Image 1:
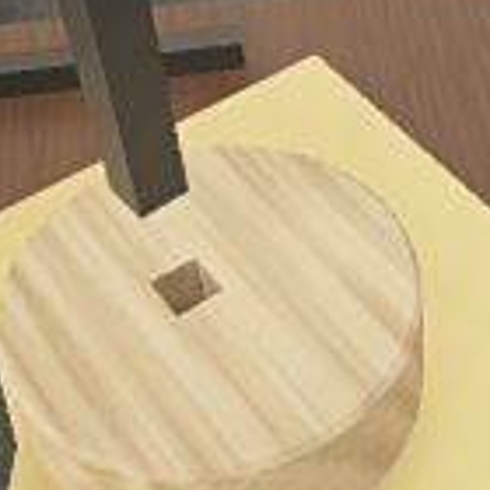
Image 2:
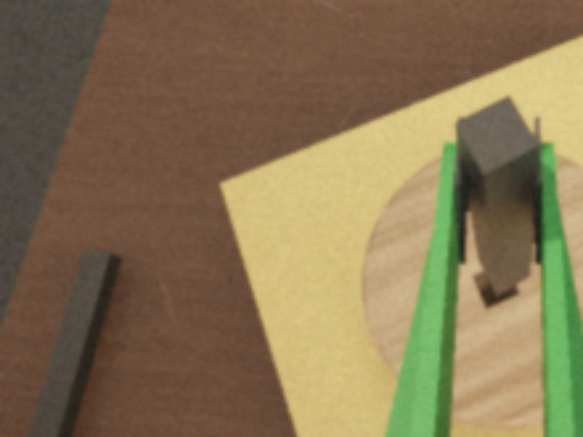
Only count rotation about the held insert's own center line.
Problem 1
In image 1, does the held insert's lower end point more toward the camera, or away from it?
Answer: away
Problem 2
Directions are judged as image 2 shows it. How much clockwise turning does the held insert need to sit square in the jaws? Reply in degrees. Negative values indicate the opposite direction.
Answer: 29.0
